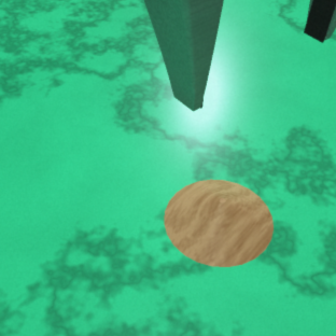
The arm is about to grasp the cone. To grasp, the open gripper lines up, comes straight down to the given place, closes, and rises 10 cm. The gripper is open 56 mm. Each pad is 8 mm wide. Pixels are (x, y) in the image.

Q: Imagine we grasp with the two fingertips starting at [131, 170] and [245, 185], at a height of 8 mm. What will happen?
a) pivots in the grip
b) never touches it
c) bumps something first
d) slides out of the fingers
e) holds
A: b
